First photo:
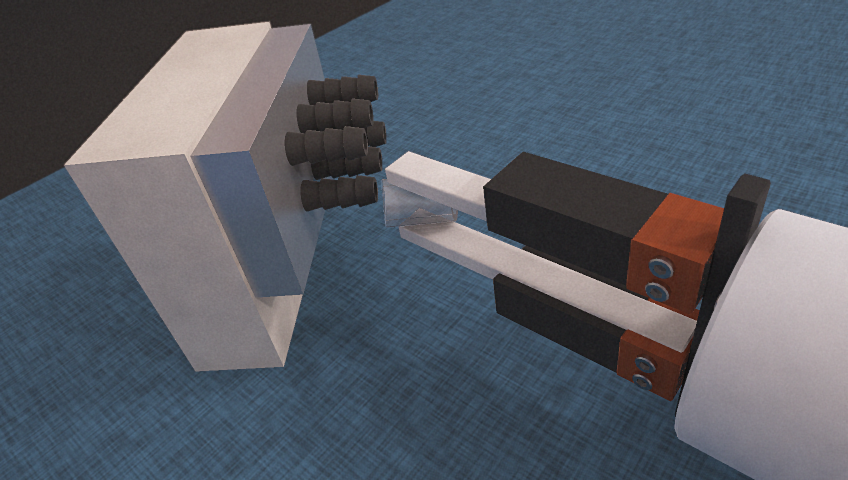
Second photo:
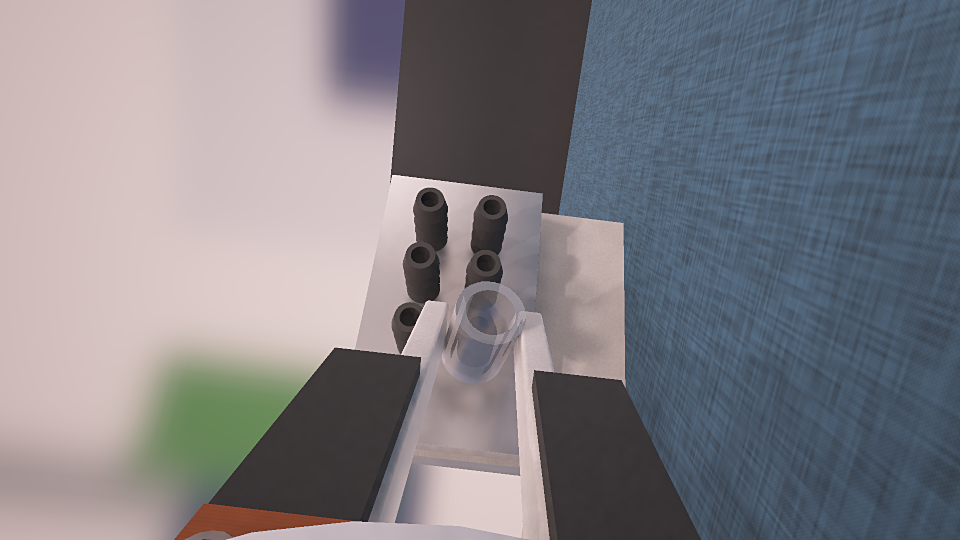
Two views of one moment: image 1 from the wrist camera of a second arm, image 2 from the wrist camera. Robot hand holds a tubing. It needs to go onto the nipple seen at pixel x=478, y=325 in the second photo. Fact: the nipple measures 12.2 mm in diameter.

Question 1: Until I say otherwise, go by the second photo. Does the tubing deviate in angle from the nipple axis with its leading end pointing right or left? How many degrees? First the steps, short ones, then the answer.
Leading end at (472, 355)
20 mm back along its center line: (486, 322)
If it were straight, that would be at (476, 333)
The difference has a component of 8.3 px right
At about 3.95 px/mm, that's 8.3 / 3.95 = 2.1 mm
Its back end leans asin(2.1 / 20) = 6° that way, so its leading end points left
Final answer: 6° left
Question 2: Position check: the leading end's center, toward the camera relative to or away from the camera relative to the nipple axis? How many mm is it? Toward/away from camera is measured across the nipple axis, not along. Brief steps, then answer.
The second photo: leading end at (472, 355), nipple at (478, 325)
The first photo: leading end at (383, 203), nipple at (375, 189)
Let g be the gap along the axis, d the offset away from the second photo's camera, and s the offset to the right in the second photo
s ≈ -0.4 mm
In the second photo it looks -8.7 mm out along the axis: 0.33 g + 0.95 d = -8.7
In the first photo it looks 2.4 mm out along the axis: 0.98 g + 0.15 d + 0.09 s = 2.4
Solving: g = 4.1 mm, d = -10.6 mm
Final answer: 10.6 mm toward
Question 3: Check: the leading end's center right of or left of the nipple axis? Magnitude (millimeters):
0.4 mm left
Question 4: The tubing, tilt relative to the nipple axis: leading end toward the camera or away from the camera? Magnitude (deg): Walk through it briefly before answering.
Leading end at (472, 355)
20 mm back along its center line: (486, 322)
If it were straight, that would be at (476, 333)
The difference has a component of 13.4 px away from the camera
At about 3.76 px/mm, that's 13.4 / 3.76 = 3.6 mm
Its back end leans asin(3.6 / 20) = 10° that way, so its leading end points toward the camera
Final answer: 10° toward
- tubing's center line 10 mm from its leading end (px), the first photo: (411, 201)
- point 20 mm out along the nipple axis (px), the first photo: (428, 185)
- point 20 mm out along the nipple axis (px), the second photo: (483, 301)
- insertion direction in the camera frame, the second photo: [-0.06, 0.42, 0.91]
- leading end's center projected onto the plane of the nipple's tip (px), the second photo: (471, 359)
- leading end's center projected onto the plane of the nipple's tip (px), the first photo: (372, 204)
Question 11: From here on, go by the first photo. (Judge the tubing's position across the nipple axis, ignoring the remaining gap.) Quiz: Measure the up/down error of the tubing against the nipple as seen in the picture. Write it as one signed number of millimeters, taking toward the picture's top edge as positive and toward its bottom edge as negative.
-5.4 mm
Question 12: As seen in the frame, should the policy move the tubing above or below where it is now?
Above
